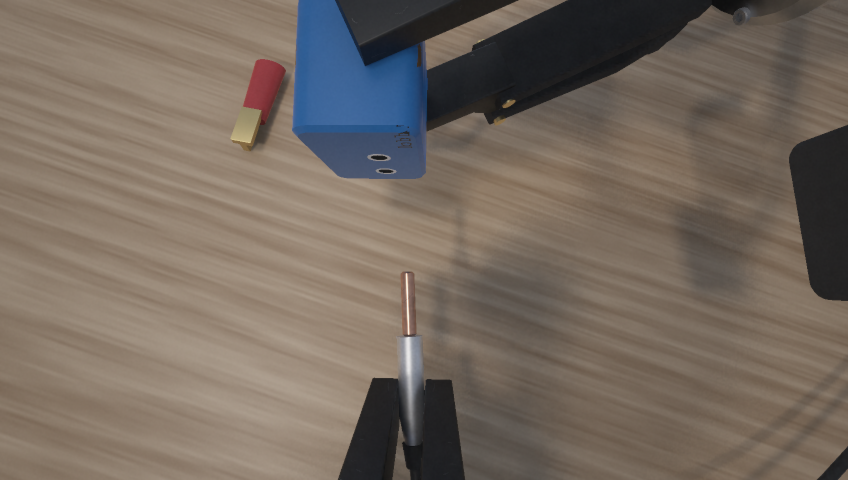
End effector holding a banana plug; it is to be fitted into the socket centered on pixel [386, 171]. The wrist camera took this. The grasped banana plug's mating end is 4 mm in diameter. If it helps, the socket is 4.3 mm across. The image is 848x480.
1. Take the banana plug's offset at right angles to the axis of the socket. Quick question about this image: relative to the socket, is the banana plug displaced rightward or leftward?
It's displaced rightward.
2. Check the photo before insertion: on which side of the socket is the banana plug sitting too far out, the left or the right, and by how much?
The right, 6.7 mm
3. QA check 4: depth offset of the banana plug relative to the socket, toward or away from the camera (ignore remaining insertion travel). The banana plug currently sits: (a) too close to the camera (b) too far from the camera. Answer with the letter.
b
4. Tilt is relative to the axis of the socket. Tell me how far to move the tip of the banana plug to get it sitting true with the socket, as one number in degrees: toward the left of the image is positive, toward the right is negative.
-3°
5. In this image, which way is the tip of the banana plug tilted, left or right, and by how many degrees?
Left, 3 degrees
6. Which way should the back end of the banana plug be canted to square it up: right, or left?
It should be canted left.
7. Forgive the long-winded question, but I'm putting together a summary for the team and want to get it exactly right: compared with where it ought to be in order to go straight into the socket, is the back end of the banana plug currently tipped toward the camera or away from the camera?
Toward
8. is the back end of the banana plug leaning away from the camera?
no
